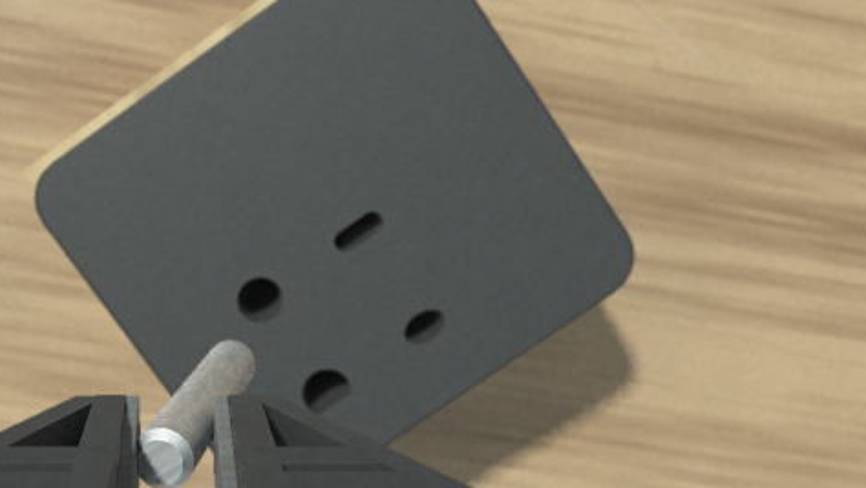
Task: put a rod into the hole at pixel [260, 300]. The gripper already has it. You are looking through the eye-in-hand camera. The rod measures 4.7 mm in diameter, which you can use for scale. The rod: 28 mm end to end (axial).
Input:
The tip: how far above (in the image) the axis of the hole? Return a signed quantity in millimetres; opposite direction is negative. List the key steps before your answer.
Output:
Tip at (232,361), hole at (260,300)
Gap along the axis ≈ 36.4 mm
Pushed straight in, it lands at (218,287)
Its miss has a component of 12.8 px up in the image
Scale that way ≈ 7.25 px/mm
Offset = 12.8 / 7.25 = 1.8 mm
Final answer: 1.8
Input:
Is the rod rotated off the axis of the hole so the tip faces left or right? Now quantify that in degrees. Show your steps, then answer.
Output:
Tip at (232,361)
20 mm back along its center line: (186,426)
If it were straight, that would be at (246,430)
The difference has a component of 59.6 px left
At about 12.43 px/mm, that's 59.6 / 12.43 = 4.8 mm
Its rear end leans asin(4.8 / 20) = 14° that way, so its tip points right
Final answer: 14 degrees right
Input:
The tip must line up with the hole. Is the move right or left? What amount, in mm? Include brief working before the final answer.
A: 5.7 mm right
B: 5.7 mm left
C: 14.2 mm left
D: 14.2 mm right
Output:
Tip at (232,361), hole at (260,300)
Gap along the axis ≈ 36.4 mm
Pushed straight in, it lands at (218,287)
Its miss has a component of 42.1 px left
Scale that way ≈ 7.4 px/mm
Offset = 42.1 / 7.4 = 5.7 mm
Final answer: A
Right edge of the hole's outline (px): (283,300)
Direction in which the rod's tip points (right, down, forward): [0.24, -0.14, 0.96]
